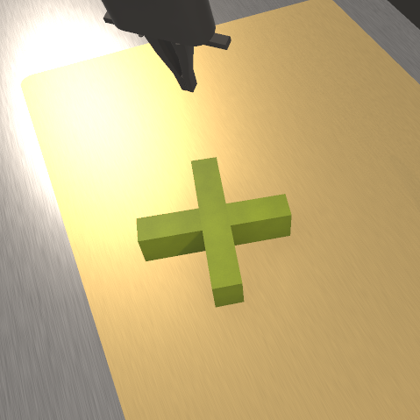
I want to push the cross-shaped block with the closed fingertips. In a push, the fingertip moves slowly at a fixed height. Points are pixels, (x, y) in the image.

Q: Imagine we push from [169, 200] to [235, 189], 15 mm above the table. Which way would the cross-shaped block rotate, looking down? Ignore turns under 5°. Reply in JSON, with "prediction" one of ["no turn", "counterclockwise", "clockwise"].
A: {"prediction": "clockwise"}

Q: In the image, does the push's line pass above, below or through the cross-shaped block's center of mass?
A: Above it
